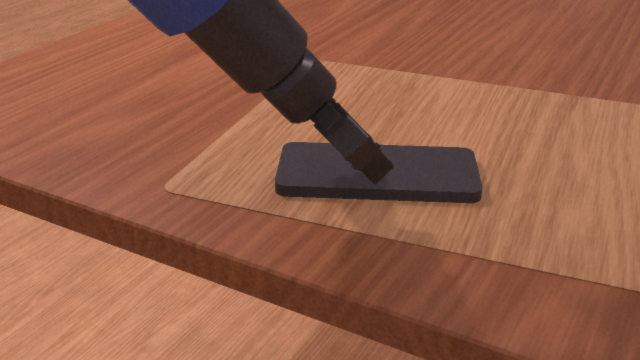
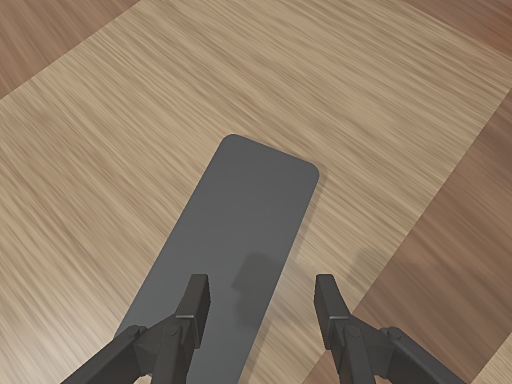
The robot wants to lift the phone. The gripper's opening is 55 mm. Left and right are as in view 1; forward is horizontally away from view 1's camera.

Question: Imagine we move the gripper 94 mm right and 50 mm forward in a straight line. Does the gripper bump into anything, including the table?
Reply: No.
